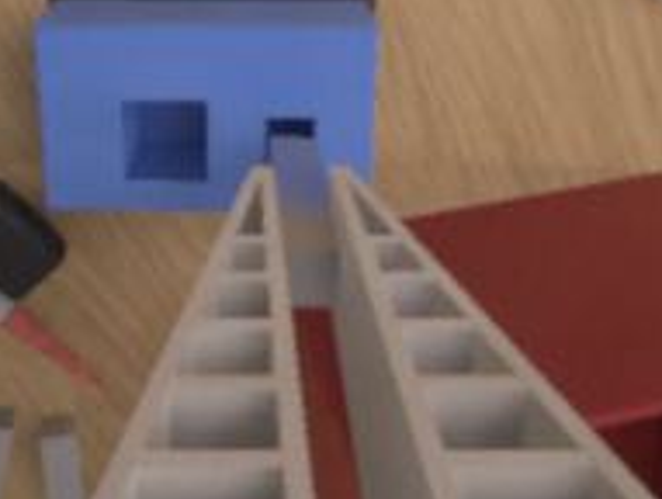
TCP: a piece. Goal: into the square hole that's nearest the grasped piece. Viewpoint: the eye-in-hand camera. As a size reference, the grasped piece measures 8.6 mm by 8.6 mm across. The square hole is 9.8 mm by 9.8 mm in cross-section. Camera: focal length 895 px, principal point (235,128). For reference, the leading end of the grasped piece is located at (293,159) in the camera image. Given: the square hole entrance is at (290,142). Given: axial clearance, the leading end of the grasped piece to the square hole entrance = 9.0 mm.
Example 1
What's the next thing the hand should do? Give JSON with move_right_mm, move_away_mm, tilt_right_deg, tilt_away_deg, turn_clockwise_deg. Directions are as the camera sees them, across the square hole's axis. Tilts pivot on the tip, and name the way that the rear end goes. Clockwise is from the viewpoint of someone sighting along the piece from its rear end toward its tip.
{"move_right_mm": -0.2, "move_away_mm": 0.1, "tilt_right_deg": 0, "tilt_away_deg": 0, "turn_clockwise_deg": 0}
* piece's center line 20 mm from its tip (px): (298,205)
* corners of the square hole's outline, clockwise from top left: (265,118), (316,118), (314,165), (265,165)
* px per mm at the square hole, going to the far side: 4.8
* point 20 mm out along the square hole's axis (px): (295,183)
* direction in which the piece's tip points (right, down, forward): [0.02, -0.34, 0.94]
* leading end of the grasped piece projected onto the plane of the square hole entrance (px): (291,142)
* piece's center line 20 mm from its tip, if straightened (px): (299,205)
